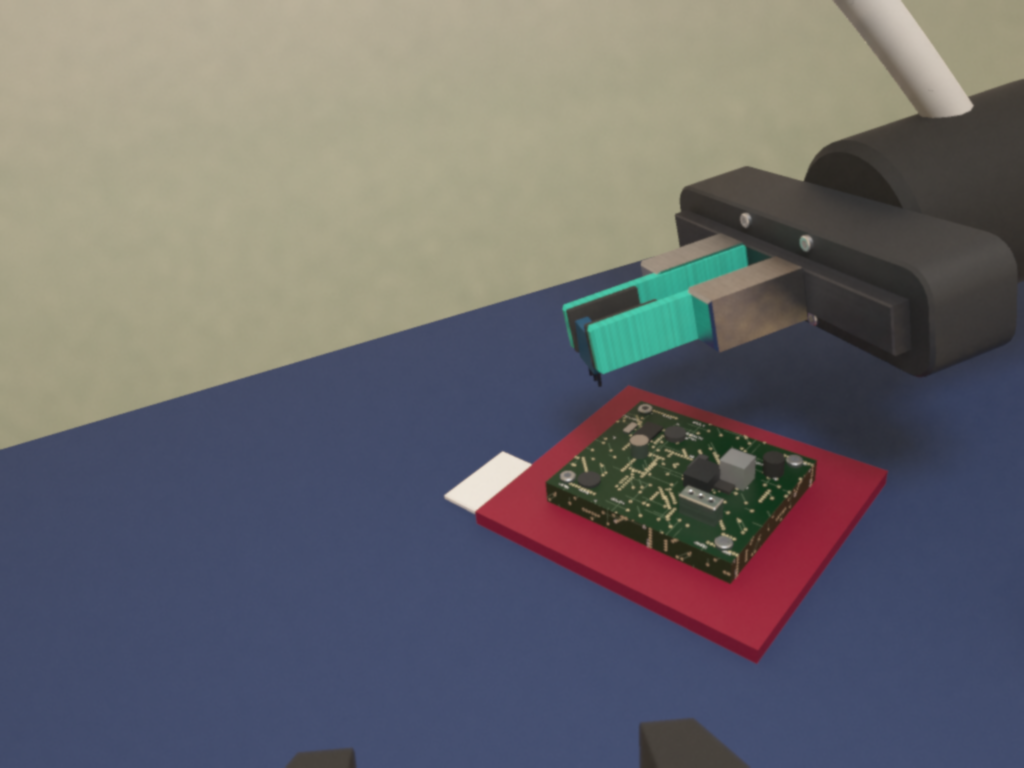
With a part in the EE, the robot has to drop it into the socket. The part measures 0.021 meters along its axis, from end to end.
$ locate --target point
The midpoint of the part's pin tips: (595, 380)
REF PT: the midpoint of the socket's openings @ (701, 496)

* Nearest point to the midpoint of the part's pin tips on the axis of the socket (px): (702, 423)
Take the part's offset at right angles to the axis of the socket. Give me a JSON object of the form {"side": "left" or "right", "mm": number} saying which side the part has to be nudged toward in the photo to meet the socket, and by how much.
{"side": "right", "mm": 32}
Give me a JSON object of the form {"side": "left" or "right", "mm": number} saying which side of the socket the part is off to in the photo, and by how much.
{"side": "left", "mm": 32}
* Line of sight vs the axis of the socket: 51°
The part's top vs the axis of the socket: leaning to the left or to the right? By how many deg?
3° left
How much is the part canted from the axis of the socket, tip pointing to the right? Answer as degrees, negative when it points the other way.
3
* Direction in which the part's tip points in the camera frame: [0.16, 0.81, 0.57]
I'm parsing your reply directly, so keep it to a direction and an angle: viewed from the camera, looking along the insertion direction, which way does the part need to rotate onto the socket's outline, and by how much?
counterclockwise 31°
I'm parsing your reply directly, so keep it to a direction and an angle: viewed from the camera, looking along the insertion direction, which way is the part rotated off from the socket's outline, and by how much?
clockwise 31°
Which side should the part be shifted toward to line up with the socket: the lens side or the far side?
the lens side
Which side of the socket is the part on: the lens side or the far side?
the far side
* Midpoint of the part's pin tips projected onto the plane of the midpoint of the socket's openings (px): (599, 449)
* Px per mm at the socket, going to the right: 3.3
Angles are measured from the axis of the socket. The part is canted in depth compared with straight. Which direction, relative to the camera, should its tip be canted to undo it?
Toward the camera
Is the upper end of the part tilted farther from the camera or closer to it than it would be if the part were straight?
closer
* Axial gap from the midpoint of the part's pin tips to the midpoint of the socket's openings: 28 mm
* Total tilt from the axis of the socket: 5°
